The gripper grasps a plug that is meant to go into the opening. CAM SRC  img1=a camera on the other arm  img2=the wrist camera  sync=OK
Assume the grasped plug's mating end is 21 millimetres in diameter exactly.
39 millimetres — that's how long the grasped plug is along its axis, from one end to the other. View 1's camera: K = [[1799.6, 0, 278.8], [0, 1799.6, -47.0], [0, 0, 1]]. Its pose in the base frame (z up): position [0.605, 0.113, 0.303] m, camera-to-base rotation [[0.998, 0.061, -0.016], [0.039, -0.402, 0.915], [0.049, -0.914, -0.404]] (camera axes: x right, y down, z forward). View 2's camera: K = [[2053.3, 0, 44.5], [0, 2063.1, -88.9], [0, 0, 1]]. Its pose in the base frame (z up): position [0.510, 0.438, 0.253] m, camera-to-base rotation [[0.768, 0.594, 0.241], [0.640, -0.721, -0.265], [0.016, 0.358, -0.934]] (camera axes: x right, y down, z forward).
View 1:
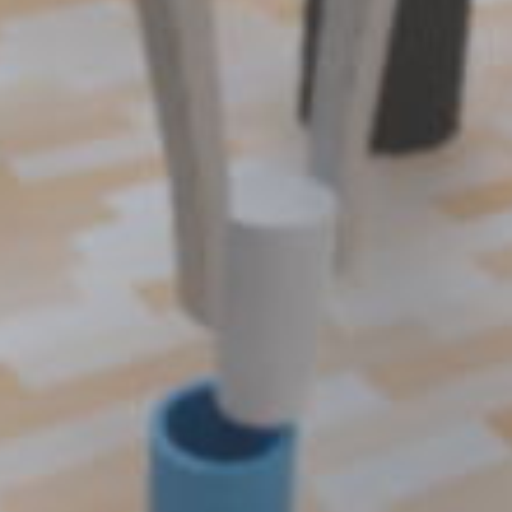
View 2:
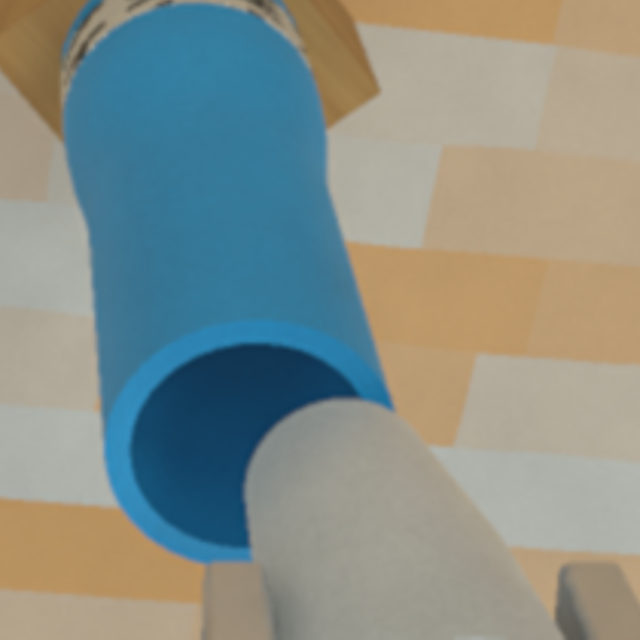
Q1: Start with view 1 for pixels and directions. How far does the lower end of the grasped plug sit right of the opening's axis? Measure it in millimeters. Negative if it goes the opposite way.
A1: 6.9

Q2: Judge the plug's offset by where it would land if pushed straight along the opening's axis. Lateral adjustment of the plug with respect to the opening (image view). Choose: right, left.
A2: Left

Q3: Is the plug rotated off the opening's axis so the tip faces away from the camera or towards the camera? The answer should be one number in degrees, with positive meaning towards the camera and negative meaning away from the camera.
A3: 7

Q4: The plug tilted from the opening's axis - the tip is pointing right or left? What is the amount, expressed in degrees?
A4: 1° right

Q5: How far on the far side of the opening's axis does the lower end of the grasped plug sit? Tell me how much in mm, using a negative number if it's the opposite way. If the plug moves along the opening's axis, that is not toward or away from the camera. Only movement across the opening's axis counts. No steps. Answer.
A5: 3.1

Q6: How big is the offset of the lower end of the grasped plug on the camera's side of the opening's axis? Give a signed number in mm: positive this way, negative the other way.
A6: -3.1
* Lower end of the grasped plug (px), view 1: (264, 400)
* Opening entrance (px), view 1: (223, 423)
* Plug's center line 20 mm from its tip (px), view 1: (268, 298)
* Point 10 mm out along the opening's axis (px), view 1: (226, 376)
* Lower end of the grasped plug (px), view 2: (338, 484)
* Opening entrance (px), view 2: (251, 447)
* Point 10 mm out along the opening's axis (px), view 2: (264, 519)
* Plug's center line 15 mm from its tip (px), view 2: (379, 582)
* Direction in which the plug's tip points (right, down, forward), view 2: [-0.08, -0.25, 0.96]
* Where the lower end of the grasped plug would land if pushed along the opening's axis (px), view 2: (333, 464)
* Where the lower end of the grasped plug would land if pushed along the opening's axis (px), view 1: (263, 414)

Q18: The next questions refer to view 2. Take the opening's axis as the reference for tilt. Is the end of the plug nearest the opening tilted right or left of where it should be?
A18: left

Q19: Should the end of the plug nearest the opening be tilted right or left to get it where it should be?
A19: right
